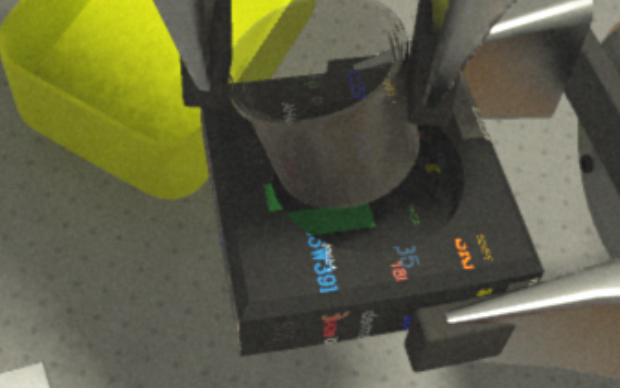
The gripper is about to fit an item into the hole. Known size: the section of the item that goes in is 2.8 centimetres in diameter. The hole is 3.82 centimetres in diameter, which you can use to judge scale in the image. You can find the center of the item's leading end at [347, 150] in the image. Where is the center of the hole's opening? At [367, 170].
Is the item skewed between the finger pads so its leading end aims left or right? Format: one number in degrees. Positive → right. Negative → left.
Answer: 17.2
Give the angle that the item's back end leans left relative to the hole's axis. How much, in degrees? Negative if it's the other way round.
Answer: 17.3
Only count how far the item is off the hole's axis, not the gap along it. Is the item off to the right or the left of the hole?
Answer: It's off to the left.
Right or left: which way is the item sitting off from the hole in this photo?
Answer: left
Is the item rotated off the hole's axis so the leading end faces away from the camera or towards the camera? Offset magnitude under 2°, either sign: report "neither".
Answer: neither
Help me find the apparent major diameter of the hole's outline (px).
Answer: 195 px
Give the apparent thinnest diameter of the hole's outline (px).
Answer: 152 px
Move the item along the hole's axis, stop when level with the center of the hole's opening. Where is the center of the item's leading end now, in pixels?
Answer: [345, 166]
